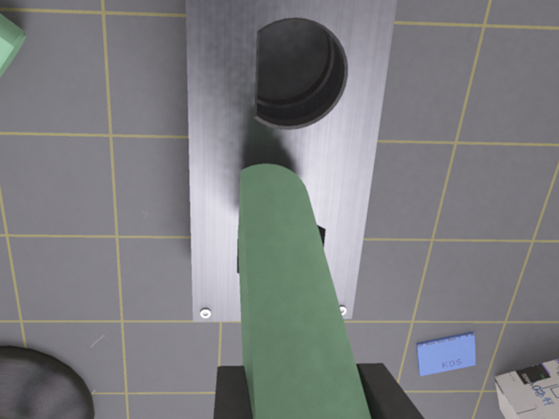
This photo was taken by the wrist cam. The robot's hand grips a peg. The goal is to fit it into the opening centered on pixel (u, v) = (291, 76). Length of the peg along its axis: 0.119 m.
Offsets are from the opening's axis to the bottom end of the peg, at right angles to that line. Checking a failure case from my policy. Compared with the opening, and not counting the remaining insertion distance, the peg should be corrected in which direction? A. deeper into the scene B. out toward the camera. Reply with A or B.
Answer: B
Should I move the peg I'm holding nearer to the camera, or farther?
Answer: I should move it nearer.
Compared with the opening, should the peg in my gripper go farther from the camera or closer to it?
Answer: It should go closer to the camera.
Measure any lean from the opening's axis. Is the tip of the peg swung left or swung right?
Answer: It's swung right.
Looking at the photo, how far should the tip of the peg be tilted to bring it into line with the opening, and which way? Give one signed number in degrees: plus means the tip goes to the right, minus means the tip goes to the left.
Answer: -2°
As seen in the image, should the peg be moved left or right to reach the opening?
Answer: Right
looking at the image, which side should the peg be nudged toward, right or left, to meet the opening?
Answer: right
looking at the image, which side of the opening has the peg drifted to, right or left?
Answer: left
